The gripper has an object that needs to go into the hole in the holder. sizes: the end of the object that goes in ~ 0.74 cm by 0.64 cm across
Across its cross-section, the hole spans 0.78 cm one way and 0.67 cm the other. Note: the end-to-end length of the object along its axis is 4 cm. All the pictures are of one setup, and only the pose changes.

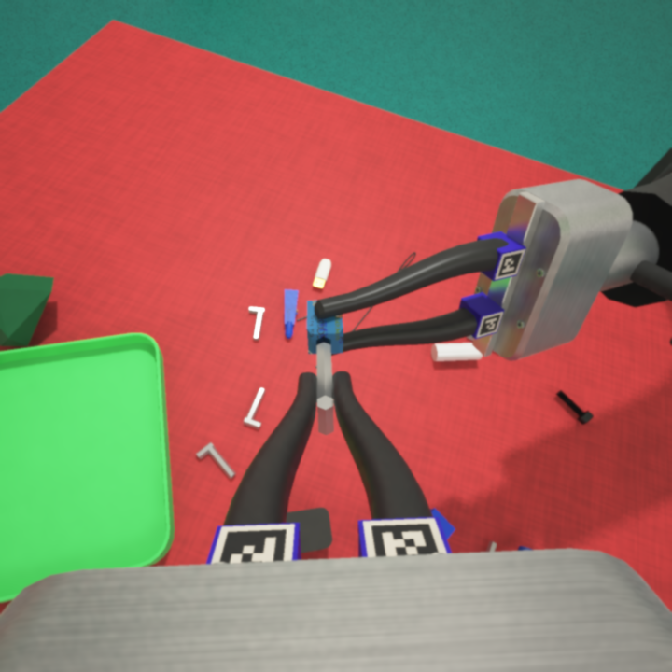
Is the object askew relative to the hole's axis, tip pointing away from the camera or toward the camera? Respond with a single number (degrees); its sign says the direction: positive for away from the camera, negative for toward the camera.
0

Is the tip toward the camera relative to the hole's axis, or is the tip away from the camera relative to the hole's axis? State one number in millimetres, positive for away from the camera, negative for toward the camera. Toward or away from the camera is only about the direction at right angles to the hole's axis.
0.0
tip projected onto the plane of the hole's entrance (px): [323, 342]

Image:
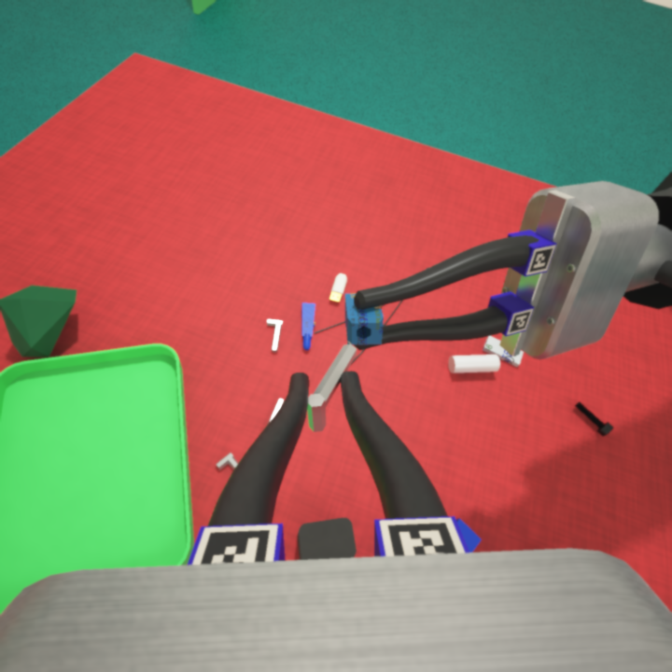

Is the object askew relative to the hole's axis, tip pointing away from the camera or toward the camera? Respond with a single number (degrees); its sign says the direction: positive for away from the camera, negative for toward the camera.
-1

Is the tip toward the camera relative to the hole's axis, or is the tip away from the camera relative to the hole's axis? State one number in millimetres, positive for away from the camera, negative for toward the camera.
0.8
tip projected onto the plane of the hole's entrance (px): [349, 335]

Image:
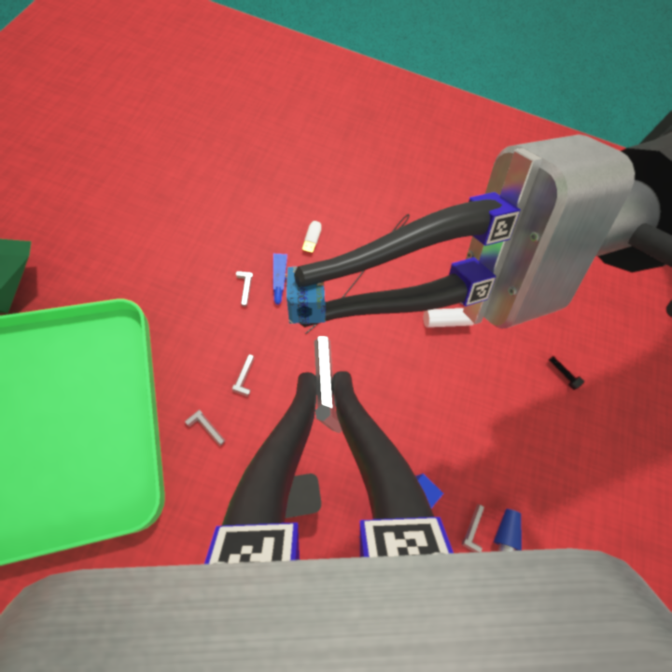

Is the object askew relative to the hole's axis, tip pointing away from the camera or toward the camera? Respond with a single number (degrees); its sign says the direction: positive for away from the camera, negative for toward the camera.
-12

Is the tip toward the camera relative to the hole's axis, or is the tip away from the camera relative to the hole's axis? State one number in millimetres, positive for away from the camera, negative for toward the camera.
10.5
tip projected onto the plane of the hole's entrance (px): [321, 328]

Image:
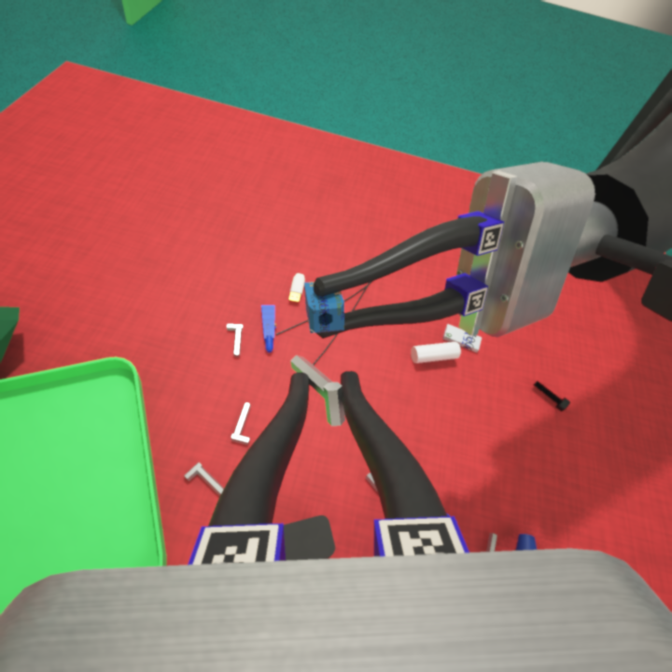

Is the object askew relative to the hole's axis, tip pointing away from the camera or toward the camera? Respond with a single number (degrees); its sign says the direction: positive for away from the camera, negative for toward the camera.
12

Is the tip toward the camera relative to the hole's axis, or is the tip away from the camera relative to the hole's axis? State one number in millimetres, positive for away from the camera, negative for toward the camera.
12.2
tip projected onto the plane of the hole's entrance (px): [294, 345]

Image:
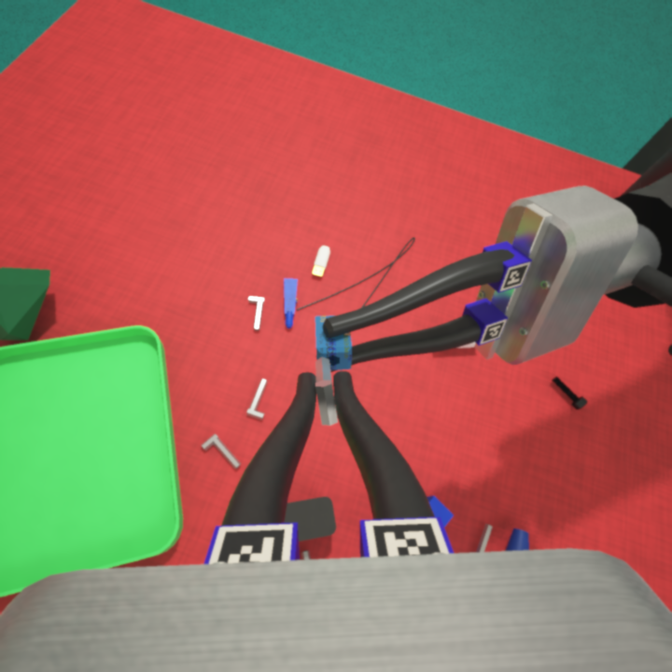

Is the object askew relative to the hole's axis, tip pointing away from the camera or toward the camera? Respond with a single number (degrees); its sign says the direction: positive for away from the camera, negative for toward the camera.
31

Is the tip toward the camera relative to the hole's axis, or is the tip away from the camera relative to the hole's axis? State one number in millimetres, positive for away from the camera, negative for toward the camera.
-0.2
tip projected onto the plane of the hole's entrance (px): [322, 361]

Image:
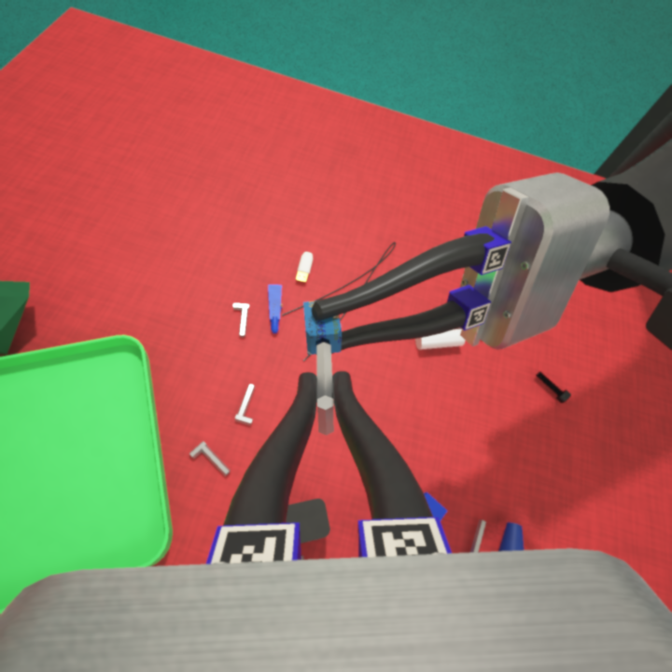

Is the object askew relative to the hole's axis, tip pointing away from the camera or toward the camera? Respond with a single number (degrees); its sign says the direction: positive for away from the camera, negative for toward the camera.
2

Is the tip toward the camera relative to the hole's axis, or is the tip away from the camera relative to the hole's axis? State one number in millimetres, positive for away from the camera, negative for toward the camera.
-3.6
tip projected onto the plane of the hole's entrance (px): [322, 337]

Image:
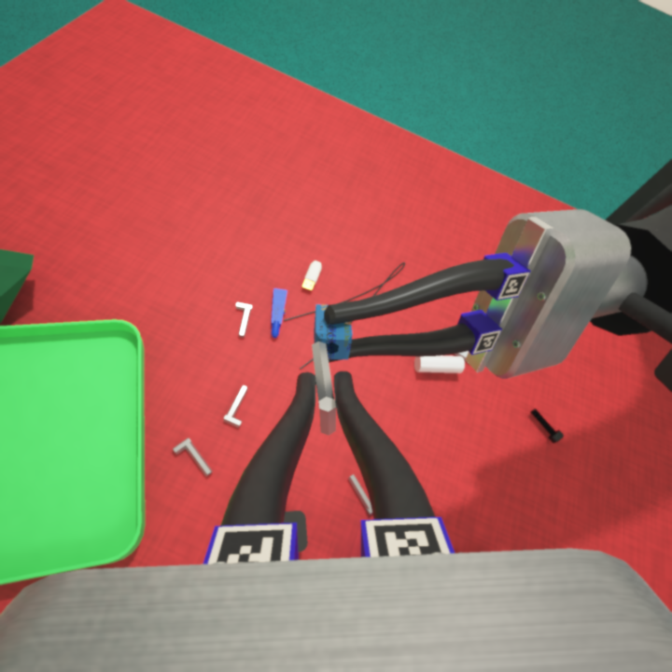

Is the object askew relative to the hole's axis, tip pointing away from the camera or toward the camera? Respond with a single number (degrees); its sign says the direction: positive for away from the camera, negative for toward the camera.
-3

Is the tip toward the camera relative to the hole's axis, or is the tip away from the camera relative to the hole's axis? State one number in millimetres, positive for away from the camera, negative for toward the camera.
-2.6
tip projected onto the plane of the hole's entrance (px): [318, 344]

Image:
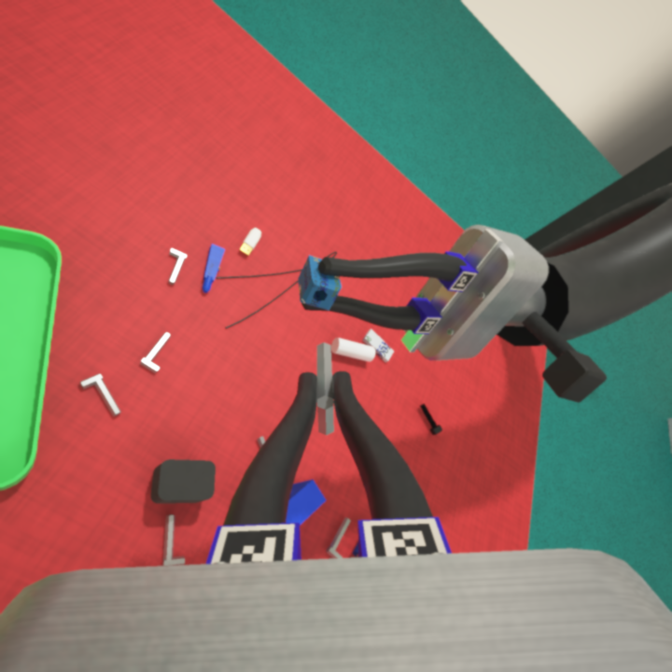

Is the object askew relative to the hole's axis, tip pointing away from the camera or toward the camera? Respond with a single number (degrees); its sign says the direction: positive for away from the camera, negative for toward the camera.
2

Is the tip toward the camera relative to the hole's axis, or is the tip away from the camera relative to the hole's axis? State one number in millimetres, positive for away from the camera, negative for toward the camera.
3.1
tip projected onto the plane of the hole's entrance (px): [317, 300]
